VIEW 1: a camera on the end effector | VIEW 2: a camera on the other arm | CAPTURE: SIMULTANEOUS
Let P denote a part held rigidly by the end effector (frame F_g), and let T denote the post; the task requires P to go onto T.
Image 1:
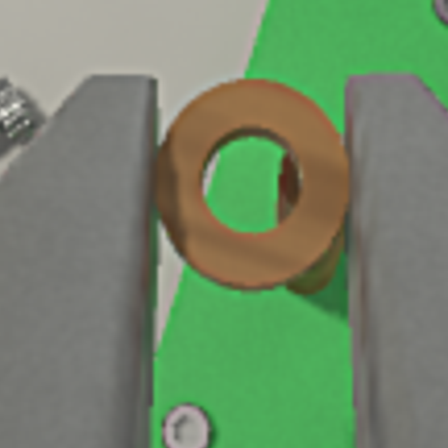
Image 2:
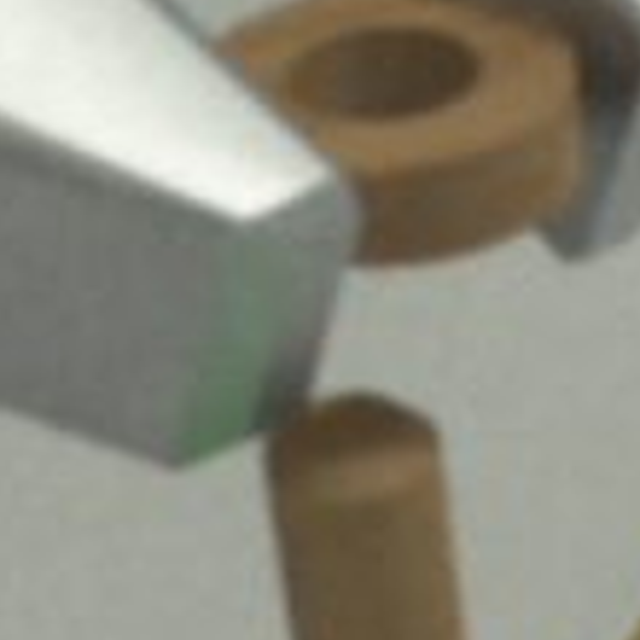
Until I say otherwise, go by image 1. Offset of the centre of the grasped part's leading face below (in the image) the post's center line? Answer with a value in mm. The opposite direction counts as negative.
2.5

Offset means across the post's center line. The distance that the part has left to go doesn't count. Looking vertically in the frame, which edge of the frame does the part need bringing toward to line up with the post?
The top edge

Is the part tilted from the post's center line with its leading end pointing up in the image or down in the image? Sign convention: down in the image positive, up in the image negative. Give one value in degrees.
0

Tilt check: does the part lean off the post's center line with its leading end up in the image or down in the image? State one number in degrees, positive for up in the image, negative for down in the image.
0
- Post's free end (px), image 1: [322, 171]
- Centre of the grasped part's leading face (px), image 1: [251, 188]
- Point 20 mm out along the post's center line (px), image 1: [332, 123]
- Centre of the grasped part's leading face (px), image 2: [396, 174]
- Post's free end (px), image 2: [347, 424]
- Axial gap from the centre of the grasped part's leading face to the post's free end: 7.9 mm
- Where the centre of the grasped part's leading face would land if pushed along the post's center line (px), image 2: [418, 341]
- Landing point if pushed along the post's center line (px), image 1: [252, 204]
